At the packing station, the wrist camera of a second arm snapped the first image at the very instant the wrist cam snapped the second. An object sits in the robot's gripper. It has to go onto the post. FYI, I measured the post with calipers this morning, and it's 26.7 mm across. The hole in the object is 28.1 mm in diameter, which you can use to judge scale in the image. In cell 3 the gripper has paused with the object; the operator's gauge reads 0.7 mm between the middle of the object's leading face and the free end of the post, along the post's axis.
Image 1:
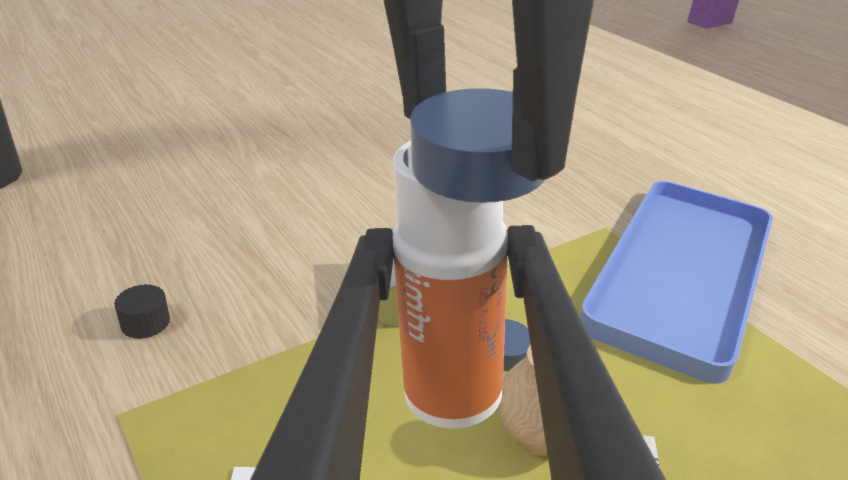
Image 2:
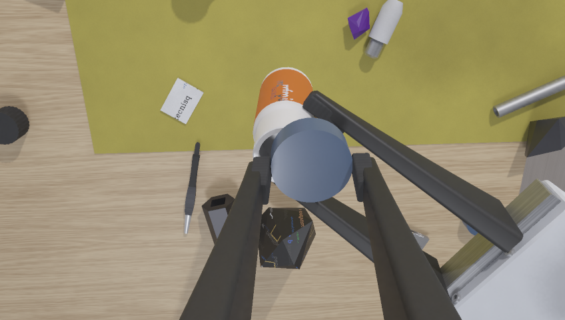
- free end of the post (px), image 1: x=448, y=155
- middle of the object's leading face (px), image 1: x=479, y=166
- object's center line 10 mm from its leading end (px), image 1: x=481, y=126
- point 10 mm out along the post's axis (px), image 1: x=447, y=116
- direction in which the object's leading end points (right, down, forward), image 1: [0.02, 0.81, 0.59]
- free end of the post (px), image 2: x=285, y=156
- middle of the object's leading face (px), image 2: x=309, y=153
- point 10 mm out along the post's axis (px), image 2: x=284, y=168
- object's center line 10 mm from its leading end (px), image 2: x=311, y=164
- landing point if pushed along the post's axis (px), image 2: x=309, y=152
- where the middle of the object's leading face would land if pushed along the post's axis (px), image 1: x=479, y=169

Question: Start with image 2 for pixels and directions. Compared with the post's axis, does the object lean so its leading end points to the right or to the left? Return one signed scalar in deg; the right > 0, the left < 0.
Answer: -2

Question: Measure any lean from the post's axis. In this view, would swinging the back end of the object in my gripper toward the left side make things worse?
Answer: No

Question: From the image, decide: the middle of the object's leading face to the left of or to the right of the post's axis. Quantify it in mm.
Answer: right, 9.9 mm

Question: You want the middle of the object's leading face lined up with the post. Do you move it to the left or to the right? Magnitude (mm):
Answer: left, 9.9 mm

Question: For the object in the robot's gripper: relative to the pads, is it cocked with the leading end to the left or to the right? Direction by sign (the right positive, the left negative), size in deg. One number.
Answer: -4

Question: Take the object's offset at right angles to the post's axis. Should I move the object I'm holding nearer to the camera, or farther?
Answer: I should move it farther.

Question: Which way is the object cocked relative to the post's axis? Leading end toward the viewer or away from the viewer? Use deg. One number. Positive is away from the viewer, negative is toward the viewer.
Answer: 0

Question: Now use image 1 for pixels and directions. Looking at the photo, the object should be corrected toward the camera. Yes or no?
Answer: No

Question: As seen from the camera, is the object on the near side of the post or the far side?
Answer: near

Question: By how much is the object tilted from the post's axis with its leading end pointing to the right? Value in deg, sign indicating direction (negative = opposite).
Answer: -1

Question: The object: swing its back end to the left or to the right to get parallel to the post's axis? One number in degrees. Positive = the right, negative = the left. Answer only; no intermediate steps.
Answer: -1
